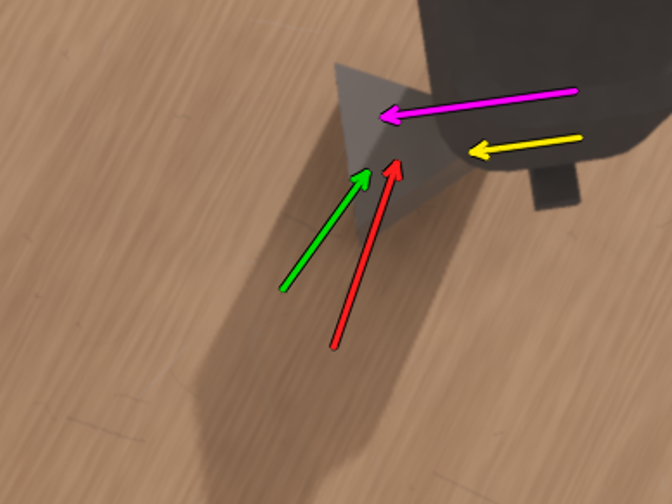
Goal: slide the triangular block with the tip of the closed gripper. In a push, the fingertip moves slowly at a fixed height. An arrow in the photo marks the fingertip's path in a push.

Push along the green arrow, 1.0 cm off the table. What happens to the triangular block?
It slides along with almost no turn.
